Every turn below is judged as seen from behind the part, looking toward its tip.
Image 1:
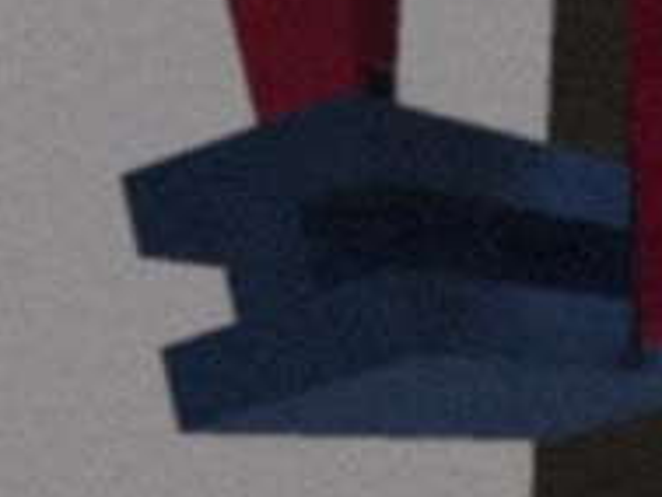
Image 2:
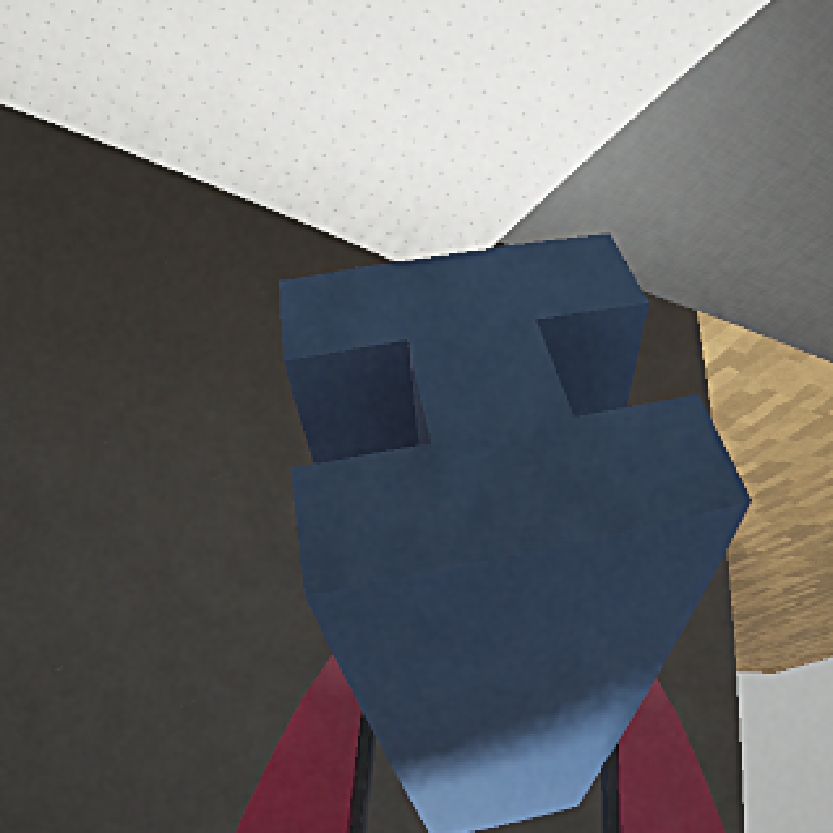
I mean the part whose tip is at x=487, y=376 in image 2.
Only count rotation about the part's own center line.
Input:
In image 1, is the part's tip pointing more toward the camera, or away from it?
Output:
Toward

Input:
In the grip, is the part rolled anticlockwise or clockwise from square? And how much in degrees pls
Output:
Clockwise, 16 deg

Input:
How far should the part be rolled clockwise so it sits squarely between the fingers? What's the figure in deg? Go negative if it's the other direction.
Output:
-16
